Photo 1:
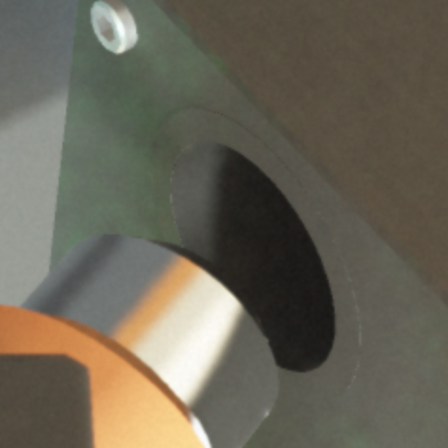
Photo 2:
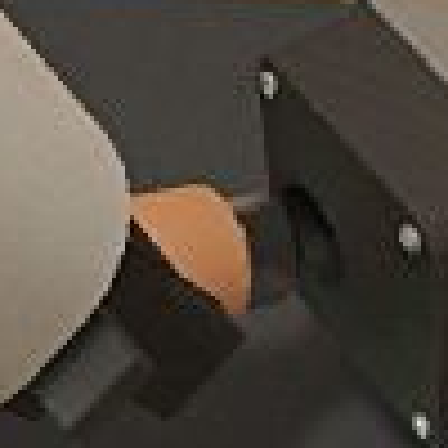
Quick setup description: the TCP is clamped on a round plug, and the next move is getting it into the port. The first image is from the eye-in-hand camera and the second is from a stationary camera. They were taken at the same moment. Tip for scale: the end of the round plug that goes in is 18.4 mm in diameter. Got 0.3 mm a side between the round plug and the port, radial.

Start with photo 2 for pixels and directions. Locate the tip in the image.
[279, 246]

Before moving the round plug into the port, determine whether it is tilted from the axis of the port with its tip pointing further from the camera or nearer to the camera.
Further

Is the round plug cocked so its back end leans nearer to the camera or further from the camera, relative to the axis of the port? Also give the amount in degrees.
Nearer, 15 degrees

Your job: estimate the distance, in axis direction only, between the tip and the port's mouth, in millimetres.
6.6 mm

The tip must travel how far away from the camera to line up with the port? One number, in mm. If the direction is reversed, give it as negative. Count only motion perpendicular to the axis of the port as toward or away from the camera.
0.9

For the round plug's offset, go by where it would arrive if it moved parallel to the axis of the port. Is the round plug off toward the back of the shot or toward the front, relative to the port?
Toward the front

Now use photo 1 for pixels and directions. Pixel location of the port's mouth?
[250, 257]

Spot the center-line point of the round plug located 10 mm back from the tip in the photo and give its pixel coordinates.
[110, 400]

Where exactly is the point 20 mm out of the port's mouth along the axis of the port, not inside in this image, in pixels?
[27, 381]

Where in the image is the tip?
[187, 307]

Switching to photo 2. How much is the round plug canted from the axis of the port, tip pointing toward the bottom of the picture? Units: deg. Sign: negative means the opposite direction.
13

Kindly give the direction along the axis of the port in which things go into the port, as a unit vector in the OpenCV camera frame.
[0.83, -0.43, 0.34]

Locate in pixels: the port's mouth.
[313, 233]

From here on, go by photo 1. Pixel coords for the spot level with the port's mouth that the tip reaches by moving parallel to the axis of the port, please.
[258, 268]

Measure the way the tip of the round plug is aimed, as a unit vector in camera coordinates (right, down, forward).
[0.61, -0.66, 0.45]

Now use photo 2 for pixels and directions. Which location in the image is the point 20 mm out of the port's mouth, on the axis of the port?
[209, 285]

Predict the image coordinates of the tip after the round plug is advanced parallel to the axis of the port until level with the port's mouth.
[313, 229]

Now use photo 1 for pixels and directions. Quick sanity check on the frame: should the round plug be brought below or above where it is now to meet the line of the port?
Above
